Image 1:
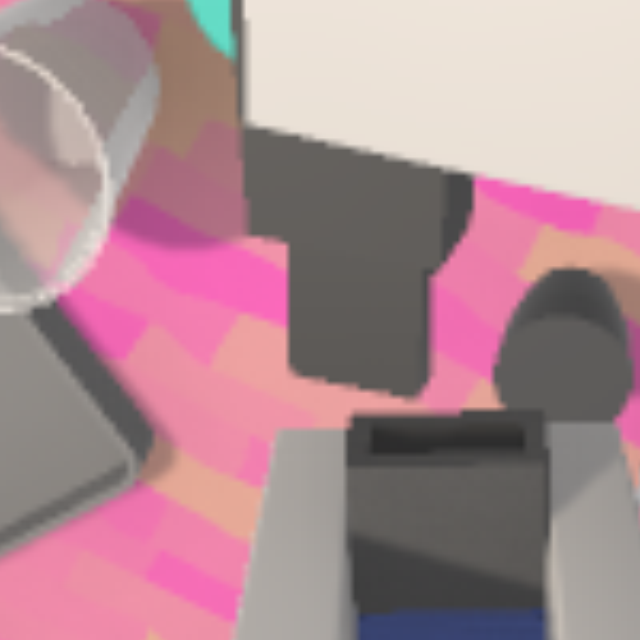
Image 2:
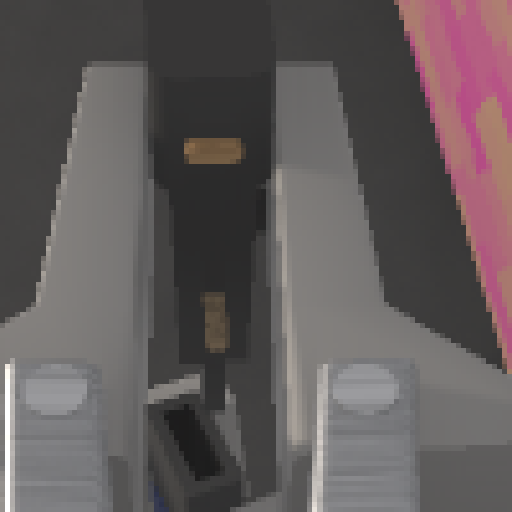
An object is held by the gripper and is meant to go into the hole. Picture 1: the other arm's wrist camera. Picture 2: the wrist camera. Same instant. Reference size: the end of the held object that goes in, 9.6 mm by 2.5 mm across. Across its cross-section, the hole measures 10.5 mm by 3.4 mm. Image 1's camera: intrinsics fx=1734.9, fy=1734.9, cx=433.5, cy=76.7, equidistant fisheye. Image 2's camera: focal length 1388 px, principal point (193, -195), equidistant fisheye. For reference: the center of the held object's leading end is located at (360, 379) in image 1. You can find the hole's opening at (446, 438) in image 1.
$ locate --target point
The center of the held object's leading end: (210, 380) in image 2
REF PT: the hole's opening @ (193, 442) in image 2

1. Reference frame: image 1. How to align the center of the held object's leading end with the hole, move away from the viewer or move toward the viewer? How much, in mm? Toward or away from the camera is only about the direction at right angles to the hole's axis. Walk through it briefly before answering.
Image 1: tip at (360, 379), hole at (446, 438)
Image 2: tip at (210, 380), hole at (193, 442)
Let g be the gap along the axis, d the offset away from image 1's camera, and s the offset to the right in image 1
s ≈ -5.8 mm
In image 1 it looks 4.3 mm out along the axis: 0.82 g + 0.57 d + 0.02 s = 4.3
In image 2 it looks 2.3 mm across the axis (right is positive): 0.93 d + 0.36 s = 2.3
Solving: g = 2.1 mm, d = 4.7 mm
Answer: Toward, 4.7 mm

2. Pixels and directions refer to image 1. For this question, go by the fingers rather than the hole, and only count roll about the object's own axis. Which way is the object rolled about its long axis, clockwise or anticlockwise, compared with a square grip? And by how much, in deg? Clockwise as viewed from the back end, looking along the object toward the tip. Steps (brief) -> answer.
Across its tip, its midline runs from (299, 366) to (422, 391)
Square in the fingers, that would run from (300, 365) to (420, 393)
So it's rolled about 3° anticlockwise
Answer: Anticlockwise, 3°

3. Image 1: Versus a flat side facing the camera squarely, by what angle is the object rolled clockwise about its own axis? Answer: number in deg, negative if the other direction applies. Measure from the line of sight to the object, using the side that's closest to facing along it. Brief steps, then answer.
Across its tip, its midline runs from (299, 366) to (422, 391)
Square to the camera, that would run from (294, 379) to (425, 379)
So it's rolled about 21° clockwise
Answer: 21

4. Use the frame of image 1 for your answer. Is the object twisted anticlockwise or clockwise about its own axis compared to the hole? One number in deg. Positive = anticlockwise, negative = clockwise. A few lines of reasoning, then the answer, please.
Across its tip, its midline runs from (299, 366) to (422, 391)
Matched to the hole, that would run from (294, 377) to (425, 380)
So it's rolled about 19° clockwise
Answer: -19
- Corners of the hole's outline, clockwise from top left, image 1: (370, 425), (522, 422), (525, 450), (369, 453)
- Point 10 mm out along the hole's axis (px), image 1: (443, 312)
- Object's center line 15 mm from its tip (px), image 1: (360, 187)
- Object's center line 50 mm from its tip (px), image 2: (208, 31)
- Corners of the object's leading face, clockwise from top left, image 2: (198, 349), (219, 348), (224, 412), (202, 413)
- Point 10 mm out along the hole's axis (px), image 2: (190, 384)
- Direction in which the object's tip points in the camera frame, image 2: [0.01, 0.88, 0.48]
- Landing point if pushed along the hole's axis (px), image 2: (211, 392)
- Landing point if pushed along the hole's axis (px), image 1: (361, 404)

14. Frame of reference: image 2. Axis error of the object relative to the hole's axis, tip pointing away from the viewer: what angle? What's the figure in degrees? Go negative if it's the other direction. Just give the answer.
2

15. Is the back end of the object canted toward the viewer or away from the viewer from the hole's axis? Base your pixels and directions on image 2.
Toward
